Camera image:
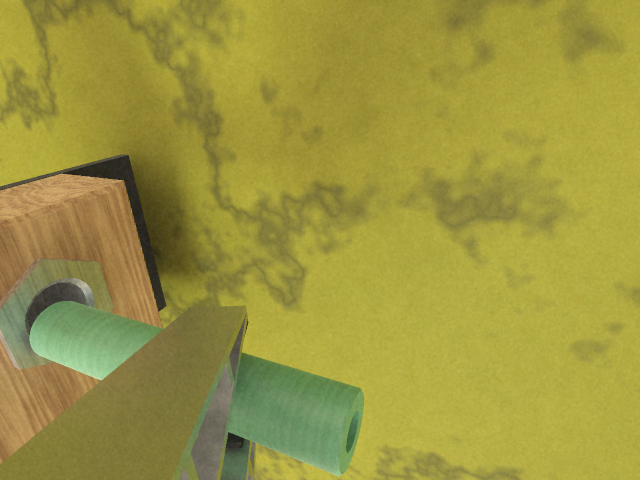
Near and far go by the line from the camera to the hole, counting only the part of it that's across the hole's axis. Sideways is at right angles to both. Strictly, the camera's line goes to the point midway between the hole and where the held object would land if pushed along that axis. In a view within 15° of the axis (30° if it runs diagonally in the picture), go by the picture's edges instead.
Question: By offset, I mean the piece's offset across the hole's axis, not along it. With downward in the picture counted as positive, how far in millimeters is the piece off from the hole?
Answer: +3.9 mm
